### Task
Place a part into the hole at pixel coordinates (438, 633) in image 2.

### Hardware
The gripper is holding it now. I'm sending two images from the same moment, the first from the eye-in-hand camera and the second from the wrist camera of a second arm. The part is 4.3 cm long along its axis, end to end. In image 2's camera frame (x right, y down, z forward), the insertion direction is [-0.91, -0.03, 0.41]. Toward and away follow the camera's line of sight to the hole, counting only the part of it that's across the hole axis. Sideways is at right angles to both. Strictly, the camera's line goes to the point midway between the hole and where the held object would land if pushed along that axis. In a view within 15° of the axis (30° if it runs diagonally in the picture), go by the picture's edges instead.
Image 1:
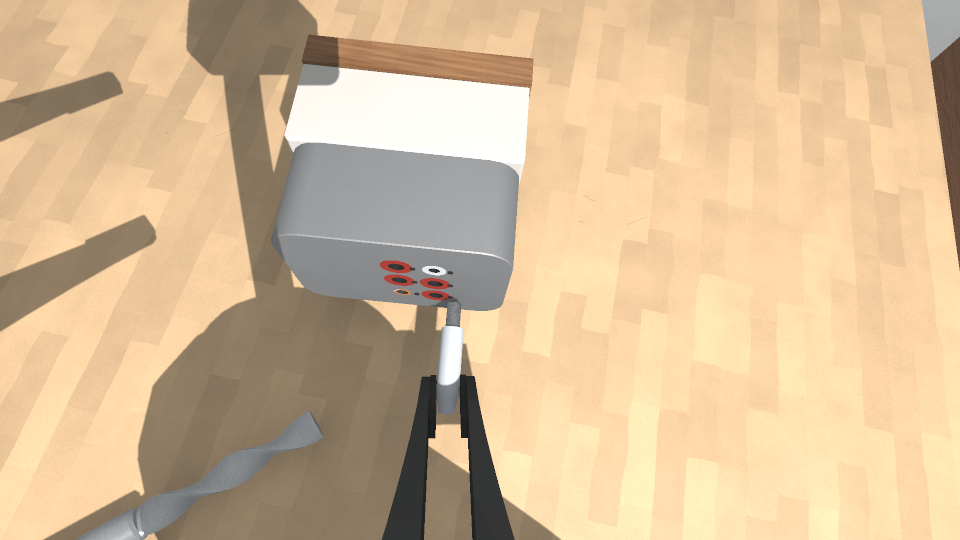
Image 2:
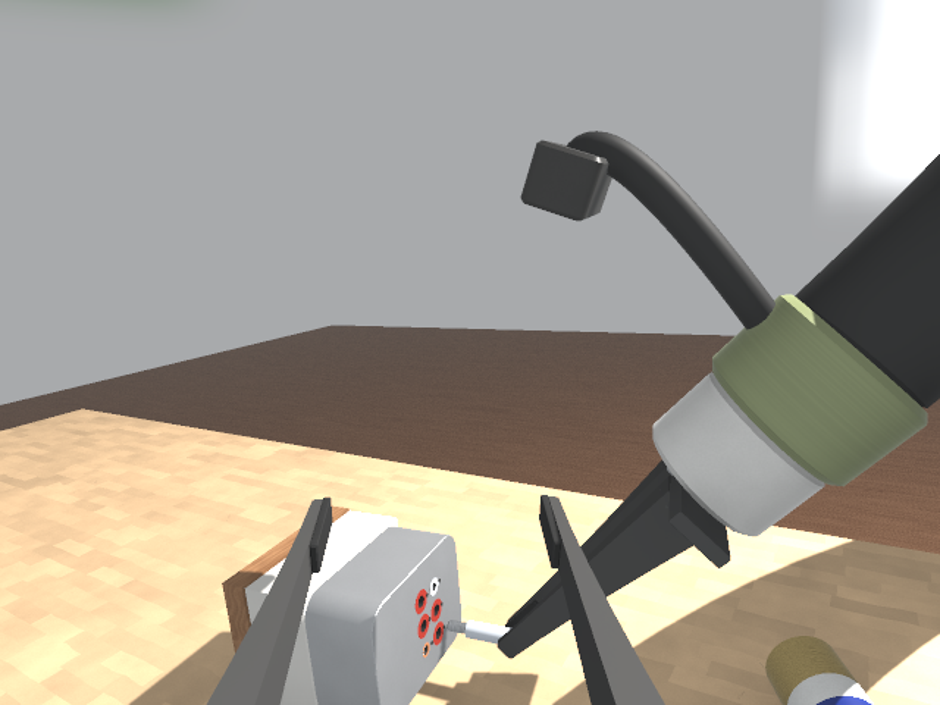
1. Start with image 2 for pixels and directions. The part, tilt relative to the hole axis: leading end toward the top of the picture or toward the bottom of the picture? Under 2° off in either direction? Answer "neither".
neither

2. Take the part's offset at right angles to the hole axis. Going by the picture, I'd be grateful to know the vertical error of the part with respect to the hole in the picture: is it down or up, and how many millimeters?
Up, 4.9 mm

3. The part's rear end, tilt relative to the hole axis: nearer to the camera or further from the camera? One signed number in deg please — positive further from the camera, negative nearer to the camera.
1

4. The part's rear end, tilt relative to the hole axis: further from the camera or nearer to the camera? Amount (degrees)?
Further, 1°

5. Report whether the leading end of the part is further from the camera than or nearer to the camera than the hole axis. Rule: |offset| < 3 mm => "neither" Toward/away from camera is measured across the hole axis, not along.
Further

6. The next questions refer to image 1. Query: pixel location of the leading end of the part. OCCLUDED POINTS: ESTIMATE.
[454, 302]

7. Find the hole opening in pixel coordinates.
[435, 295]

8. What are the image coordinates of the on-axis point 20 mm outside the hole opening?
[429, 344]

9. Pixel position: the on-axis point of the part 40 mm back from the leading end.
[446, 405]

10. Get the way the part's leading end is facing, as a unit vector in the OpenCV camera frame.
[0.05, -0.93, 0.37]

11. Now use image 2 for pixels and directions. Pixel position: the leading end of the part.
[448, 625]

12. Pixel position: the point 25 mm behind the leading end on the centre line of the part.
[494, 634]

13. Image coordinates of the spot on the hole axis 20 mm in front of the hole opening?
[474, 641]

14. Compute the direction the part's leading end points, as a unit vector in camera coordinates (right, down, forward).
[-0.92, -0.02, 0.38]

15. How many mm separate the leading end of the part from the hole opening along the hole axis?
2.0 mm

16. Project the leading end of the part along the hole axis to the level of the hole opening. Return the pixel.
[445, 624]

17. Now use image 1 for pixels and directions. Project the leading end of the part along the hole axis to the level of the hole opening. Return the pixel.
[455, 297]

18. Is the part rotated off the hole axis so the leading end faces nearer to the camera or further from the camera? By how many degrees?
0°

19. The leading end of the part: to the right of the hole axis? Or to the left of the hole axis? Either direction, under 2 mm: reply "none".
Right

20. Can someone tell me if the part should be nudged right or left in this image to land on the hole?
It should be nudged left.
